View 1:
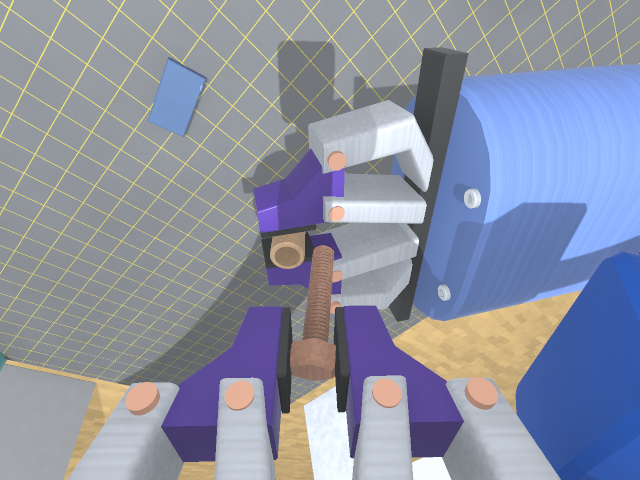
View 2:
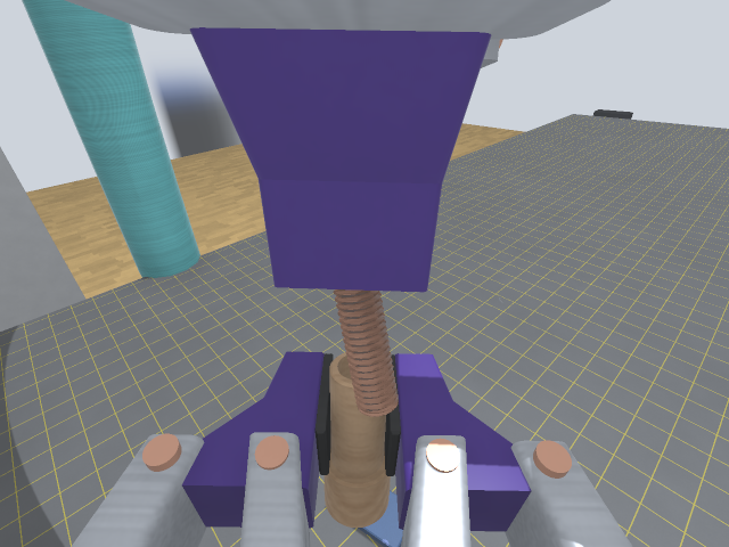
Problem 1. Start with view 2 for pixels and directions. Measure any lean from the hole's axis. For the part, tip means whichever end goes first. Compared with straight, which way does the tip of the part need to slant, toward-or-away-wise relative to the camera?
Away from the camera

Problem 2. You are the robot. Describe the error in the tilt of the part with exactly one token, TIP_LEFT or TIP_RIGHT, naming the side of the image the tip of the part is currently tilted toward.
TIP_RIGHT

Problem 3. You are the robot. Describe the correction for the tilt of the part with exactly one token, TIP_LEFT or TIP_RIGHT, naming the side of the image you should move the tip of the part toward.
TIP_LEFT

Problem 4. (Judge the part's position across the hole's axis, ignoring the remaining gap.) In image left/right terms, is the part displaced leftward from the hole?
No

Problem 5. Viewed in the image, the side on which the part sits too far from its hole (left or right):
Right

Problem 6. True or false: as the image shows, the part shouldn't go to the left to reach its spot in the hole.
False

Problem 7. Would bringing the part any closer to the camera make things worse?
Yes

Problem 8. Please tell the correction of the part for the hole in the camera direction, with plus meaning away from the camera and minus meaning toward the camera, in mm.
+10.2 mm

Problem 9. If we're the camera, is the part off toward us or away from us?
toward us
